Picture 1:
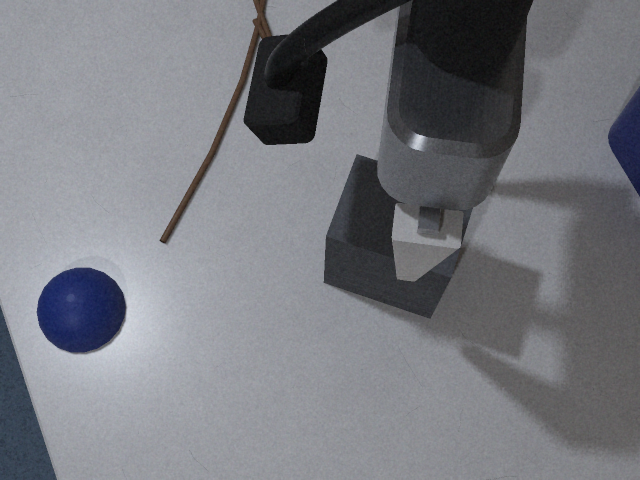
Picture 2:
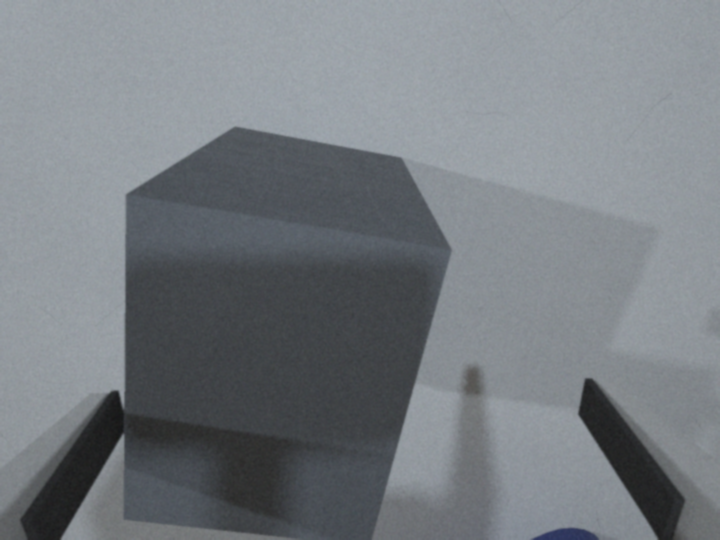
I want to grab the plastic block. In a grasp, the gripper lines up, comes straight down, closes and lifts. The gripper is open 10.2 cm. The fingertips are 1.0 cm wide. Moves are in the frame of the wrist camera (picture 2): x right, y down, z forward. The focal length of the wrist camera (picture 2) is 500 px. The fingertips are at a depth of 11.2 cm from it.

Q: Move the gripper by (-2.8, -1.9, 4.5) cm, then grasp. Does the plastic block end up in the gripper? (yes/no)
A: yes

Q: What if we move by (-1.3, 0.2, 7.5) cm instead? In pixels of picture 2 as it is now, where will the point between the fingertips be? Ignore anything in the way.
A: (322, 353)

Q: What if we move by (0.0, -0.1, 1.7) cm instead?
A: (354, 380)

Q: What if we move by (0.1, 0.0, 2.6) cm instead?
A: (357, 376)
